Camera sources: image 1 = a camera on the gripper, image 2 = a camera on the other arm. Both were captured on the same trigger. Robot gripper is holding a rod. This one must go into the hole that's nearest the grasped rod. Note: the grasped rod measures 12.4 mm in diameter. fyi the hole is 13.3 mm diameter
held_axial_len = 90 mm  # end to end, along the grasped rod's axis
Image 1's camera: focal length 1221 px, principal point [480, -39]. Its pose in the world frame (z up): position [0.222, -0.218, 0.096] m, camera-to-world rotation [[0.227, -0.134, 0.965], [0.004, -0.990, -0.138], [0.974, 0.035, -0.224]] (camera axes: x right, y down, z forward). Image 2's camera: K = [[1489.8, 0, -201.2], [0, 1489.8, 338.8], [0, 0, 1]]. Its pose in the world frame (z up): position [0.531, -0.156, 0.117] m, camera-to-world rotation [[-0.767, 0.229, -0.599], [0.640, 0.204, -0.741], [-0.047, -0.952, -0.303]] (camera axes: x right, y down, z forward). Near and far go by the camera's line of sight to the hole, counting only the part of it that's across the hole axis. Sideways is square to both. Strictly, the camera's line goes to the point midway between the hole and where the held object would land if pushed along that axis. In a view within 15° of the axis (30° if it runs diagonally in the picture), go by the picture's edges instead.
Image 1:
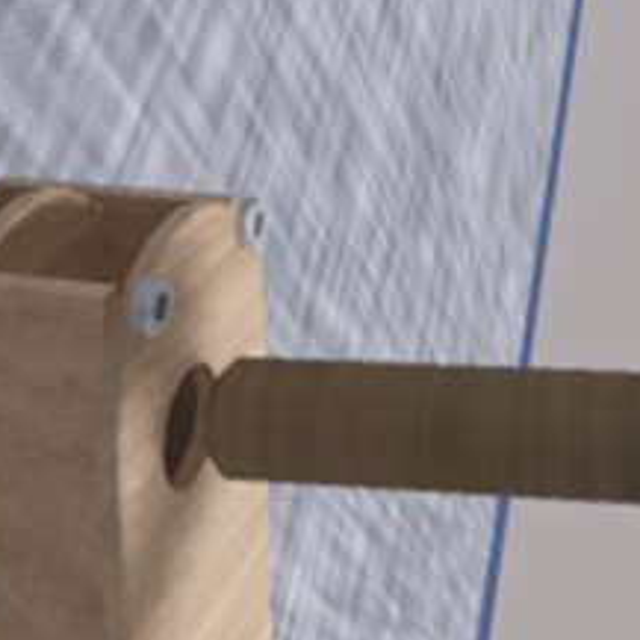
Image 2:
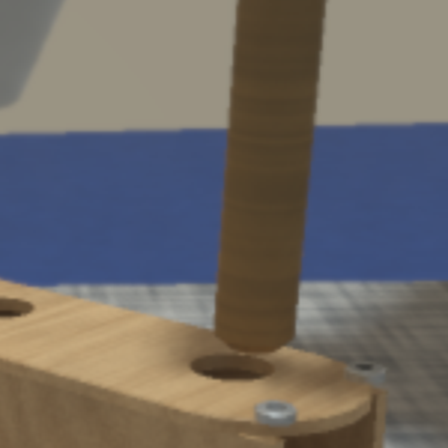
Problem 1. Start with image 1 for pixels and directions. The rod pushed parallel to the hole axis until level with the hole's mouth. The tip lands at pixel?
[184, 411]
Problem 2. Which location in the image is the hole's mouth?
[191, 425]
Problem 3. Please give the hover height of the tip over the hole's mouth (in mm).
4.0
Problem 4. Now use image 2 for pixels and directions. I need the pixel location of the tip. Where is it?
[252, 344]
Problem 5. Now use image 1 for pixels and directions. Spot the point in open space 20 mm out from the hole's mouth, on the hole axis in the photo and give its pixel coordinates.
[367, 448]
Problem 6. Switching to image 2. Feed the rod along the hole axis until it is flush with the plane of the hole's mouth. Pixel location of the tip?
[251, 368]
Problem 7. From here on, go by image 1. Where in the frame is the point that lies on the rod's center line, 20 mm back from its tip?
[400, 425]
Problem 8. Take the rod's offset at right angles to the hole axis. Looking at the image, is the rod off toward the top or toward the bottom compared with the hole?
It's off toward the top of the image.
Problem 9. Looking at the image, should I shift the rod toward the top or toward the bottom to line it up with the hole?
Shift it toward the bottom of the image.
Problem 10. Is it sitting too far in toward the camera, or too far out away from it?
Too far in toward the camera
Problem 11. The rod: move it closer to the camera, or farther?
Farther
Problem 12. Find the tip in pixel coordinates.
[218, 416]
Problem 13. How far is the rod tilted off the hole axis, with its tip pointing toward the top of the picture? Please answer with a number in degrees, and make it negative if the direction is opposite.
-4
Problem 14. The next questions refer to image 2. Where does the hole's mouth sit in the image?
[231, 367]
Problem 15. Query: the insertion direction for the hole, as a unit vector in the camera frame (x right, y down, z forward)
[0.05, 0.95, 0.30]
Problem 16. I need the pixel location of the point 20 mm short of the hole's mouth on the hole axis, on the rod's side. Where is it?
[237, 245]
